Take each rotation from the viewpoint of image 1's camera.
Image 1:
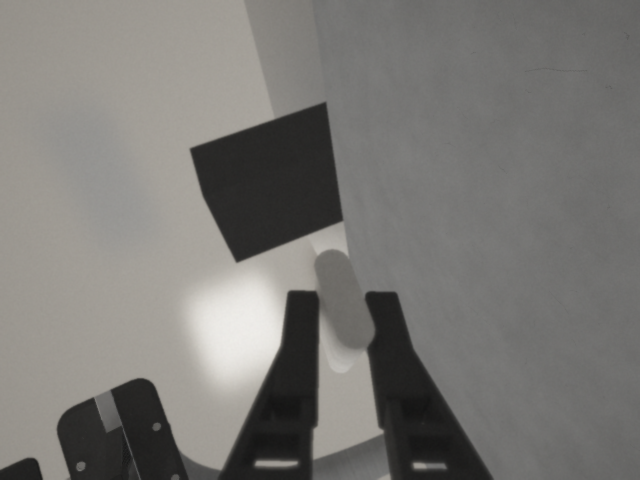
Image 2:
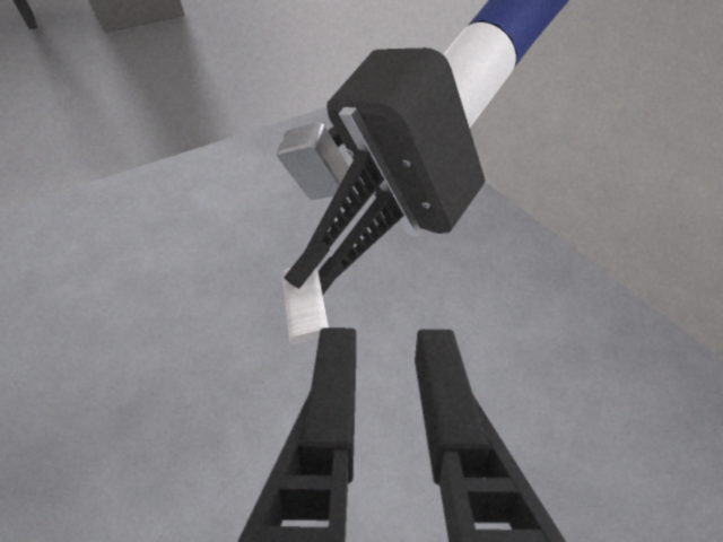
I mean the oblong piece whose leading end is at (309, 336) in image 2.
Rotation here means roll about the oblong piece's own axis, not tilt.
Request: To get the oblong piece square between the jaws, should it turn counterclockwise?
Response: No

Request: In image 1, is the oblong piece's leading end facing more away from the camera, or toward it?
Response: Away
